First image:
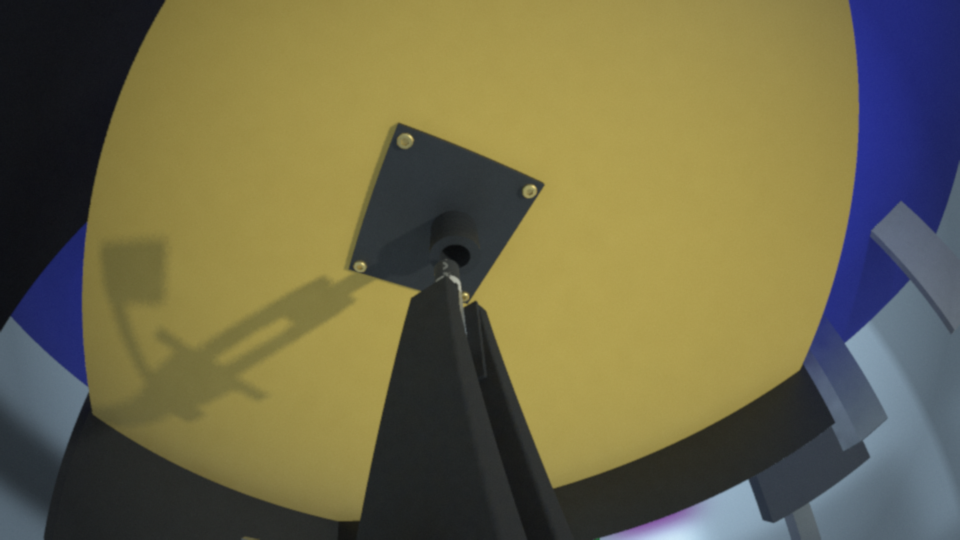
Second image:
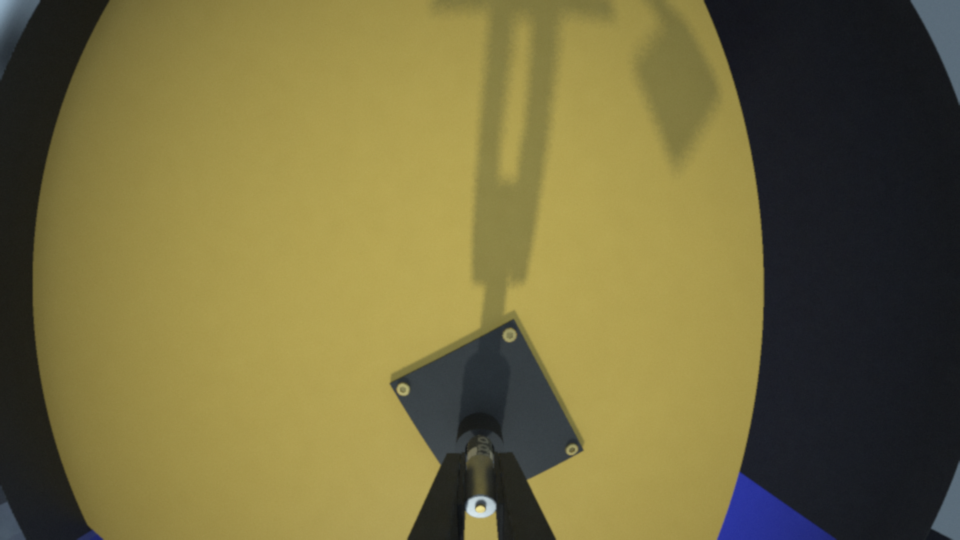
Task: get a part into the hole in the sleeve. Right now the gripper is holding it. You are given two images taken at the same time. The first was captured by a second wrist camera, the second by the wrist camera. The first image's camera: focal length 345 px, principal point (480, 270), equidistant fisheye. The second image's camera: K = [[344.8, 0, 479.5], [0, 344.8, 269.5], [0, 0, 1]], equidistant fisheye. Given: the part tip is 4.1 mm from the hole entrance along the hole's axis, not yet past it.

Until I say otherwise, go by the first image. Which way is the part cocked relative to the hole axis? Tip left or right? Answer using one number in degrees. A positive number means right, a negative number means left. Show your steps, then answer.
Tip at (446, 268)
10 mm back along its center line: (447, 284)
If it were straight, that would be at (446, 284)
The difference has a component of 0.8 px right
At about 2.47 px/mm, that's 0.8 / 2.47 = 0.3 mm
Its rear end leans asin(0.3 / 10) = 2° that way, so its tip points left
Final answer: -2
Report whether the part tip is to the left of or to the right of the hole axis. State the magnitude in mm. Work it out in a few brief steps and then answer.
Tip at (446, 268), hole at (455, 256)
Gap along the axis ≈ 4.1 mm
Pushed straight in, it lands at (446, 262)
Its miss has a component of 9.1 px left
Scale that way ≈ 2.31 px/mm
Offset = 9.1 / 2.31 = 3.9 mm
Final answer: left, 3.9 mm
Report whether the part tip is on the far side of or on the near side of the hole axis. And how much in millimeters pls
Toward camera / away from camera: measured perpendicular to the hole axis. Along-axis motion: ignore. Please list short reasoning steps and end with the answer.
The first image: tip at (446, 268), hole at (455, 256)
The second image: tip at (479, 445), hole at (479, 450)
Let g be the gap along the axis, d the offset away from the first image's camera, and s the offset to the right in the first image
s ≈ -3.9 mm
In the first image it looks 4.8 mm out along the axis: 0.62 g + 0.78 d + 0.02 s = 4.8
In the second image it looks -2.4 mm out along the axis: 0.47 g - 0.54 d + 0.7 s = -2.4
Solving: g = 4.1 mm, d = 3.0 mm
Final answer: far side, 3.0 mm
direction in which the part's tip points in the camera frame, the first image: [-0.12, -0.63, 0.77]
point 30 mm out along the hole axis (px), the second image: (480, 485)
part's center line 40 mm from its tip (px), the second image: (480, 500)
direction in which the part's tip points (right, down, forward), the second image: [0.00, 0.00, 1.00]
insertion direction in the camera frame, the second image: [-0.01, 0.04, 1.00]
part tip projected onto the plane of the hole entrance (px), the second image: (479, 440)
